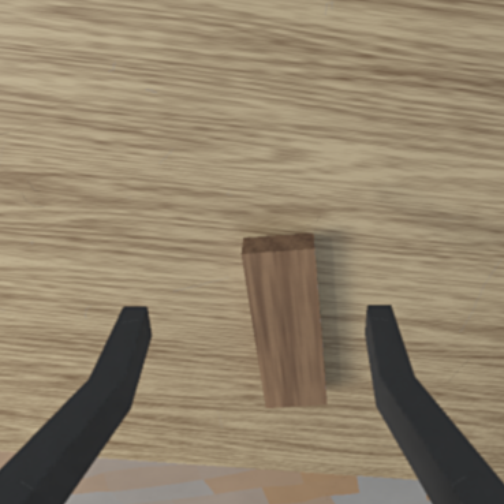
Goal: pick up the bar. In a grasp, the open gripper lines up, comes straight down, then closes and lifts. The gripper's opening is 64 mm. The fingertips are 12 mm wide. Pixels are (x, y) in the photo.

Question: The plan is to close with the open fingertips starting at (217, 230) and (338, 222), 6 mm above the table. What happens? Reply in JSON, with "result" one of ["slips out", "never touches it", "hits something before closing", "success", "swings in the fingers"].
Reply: {"result": "never touches it"}
